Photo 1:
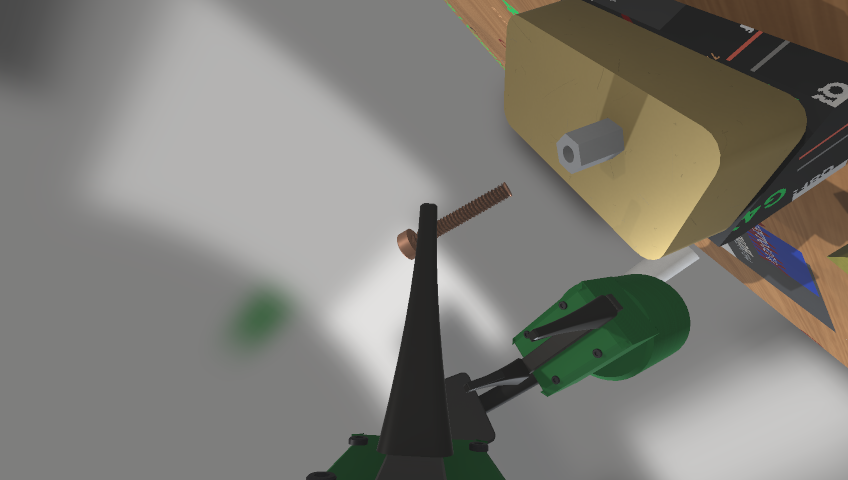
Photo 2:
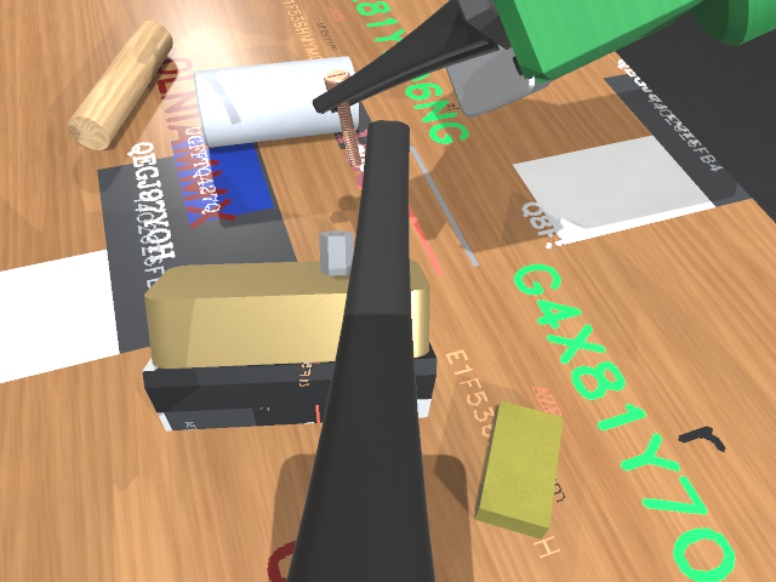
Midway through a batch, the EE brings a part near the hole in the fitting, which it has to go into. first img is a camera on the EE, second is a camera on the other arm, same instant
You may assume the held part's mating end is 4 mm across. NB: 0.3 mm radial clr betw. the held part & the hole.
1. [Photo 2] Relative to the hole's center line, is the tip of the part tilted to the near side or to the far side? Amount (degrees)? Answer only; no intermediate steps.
far side, 27°
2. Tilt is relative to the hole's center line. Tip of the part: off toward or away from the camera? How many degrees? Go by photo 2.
Away, 27°
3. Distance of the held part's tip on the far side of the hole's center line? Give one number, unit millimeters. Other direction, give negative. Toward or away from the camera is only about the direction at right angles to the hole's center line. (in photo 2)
+3.6
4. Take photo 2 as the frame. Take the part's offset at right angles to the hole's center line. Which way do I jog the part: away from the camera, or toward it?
toward
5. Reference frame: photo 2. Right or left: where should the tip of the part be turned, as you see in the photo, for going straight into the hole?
left
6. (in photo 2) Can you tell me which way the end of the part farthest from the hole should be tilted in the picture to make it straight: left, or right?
Right
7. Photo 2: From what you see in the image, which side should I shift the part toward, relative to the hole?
The left
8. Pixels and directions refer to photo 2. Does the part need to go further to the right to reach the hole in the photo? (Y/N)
N
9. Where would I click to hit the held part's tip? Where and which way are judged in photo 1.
[508, 188]
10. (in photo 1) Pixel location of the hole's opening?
[568, 154]
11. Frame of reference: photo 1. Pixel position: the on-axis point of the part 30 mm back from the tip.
[405, 246]
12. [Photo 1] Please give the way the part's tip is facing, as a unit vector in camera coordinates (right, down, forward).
[0.82, -0.46, -0.34]
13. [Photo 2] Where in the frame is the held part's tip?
[356, 164]
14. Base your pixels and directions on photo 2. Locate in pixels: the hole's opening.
[336, 233]
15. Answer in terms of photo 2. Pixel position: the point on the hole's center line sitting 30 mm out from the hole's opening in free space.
[333, 138]
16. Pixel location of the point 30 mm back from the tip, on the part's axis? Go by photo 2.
[336, 76]
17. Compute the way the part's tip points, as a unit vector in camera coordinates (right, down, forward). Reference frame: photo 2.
[0.15, 0.71, 0.69]
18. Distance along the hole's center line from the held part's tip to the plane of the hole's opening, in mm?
21.5 mm
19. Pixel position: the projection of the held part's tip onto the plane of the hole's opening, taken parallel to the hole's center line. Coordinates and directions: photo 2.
[357, 230]
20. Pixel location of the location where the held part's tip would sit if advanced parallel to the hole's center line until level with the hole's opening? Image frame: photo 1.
[588, 158]
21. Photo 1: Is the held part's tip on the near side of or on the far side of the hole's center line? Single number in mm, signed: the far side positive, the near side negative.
-7.3
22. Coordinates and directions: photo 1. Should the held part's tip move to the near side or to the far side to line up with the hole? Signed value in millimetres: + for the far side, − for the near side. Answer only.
+7.3
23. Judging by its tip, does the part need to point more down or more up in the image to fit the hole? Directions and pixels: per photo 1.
down
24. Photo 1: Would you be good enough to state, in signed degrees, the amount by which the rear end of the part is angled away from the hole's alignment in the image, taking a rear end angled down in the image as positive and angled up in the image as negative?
+10°
